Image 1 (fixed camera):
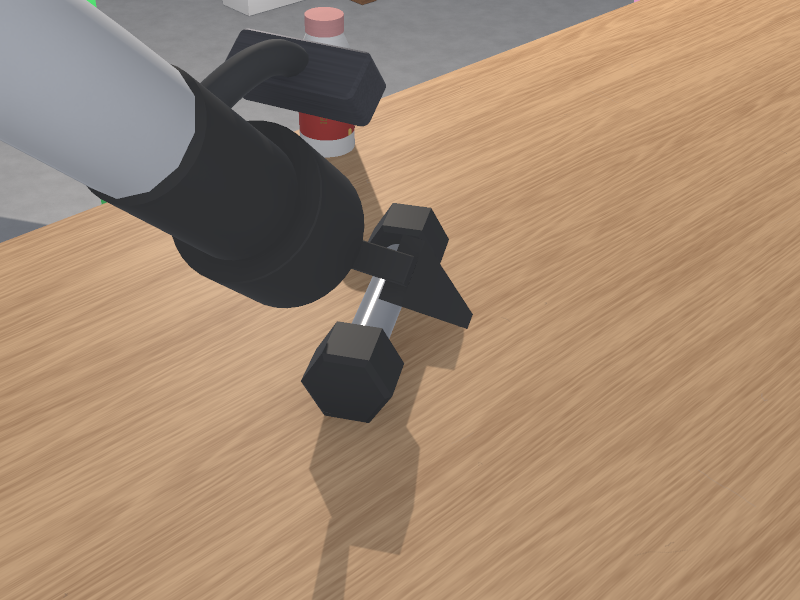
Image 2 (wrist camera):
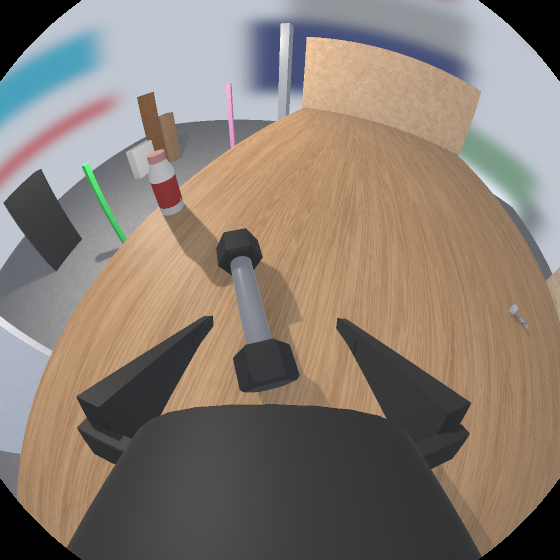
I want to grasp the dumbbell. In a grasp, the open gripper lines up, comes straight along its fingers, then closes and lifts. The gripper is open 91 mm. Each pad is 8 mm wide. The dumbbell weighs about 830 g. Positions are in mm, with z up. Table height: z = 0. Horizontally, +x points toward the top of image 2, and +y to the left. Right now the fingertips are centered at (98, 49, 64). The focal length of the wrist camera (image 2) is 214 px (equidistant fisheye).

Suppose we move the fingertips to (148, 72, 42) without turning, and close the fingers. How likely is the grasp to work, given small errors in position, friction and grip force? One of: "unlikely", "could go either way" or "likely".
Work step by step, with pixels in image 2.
Open fingertips: (204, 281) and (299, 283)
Their height above the table: 42 mm
Way in: clear.
Between the pads: nothing. They close 6 mm short of it.
Answer: unlikely

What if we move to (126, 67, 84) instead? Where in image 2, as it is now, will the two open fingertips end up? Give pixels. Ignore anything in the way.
(191, 274) and (314, 276)

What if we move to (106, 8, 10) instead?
(269, 337) and (359, 336)

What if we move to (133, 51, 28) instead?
(226, 302) and (320, 304)

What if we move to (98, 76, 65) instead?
(179, 318) and (300, 323)

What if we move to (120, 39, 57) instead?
(231, 300) and (341, 301)

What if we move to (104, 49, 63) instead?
(215, 314) and (334, 316)

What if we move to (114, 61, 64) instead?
(201, 301) and (318, 304)

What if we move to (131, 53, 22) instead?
(224, 307) and (317, 309)
